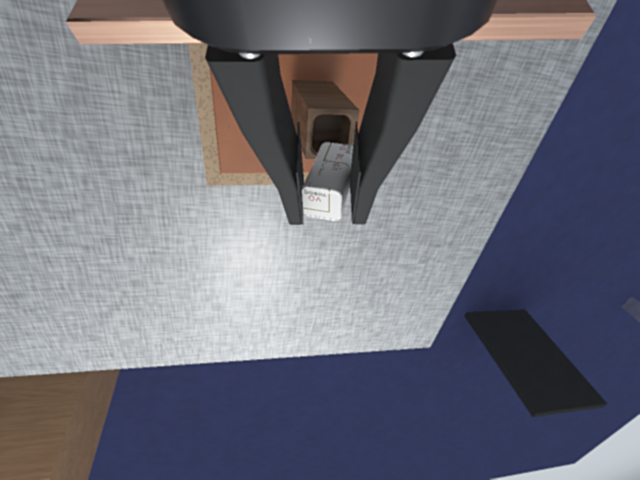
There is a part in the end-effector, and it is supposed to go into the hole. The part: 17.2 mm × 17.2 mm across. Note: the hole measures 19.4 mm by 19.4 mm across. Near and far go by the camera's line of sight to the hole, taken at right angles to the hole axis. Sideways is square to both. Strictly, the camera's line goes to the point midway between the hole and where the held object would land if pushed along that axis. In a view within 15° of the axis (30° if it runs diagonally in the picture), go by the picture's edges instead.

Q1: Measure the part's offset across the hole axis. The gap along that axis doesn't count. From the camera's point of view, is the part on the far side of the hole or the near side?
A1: The far side

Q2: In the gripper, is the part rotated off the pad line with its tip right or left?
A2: right

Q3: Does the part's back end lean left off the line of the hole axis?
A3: yes

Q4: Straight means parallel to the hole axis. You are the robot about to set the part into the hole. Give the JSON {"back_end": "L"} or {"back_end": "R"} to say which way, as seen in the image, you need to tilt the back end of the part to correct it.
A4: {"back_end": "R"}

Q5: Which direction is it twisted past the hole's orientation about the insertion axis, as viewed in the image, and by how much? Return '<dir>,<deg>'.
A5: counterclockwise,5

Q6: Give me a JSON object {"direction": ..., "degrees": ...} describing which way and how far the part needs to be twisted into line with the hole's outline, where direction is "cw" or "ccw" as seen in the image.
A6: {"direction": "cw", "degrees": 5}

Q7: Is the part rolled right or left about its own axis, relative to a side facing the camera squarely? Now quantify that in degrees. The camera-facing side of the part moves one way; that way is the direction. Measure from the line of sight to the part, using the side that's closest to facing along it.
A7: left, 16 degrees
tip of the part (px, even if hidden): [338, 159]
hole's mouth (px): [331, 135]
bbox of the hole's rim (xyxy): [311, 115, 352, 153]
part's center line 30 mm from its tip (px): [323, 197]
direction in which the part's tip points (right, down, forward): [0.24, -0.71, 0.66]
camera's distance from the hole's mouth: 18.4 cm
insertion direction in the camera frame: [-0.20, -0.60, 0.78]
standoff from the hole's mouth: 13.6 mm
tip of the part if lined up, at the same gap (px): [338, 145]
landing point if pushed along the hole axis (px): [332, 148]
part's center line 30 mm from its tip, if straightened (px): [355, 188]
